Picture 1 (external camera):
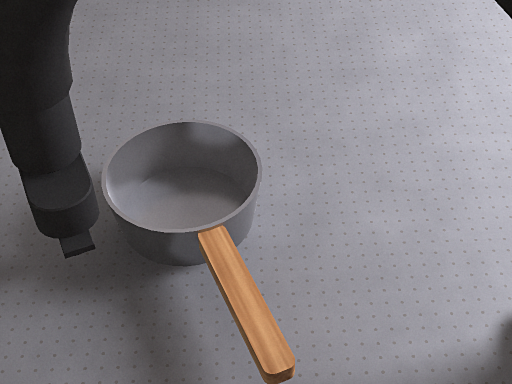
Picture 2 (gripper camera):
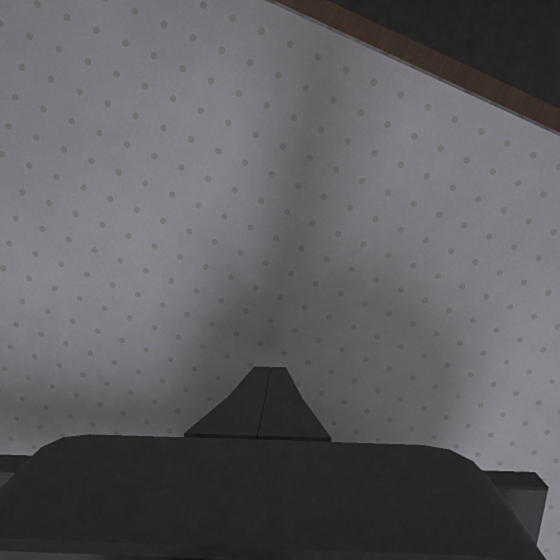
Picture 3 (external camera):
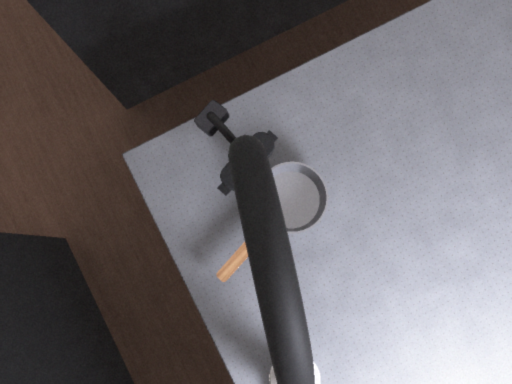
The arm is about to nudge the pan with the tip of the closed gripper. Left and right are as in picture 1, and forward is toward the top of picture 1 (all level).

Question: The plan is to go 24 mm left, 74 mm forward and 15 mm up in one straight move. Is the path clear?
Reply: Yes.
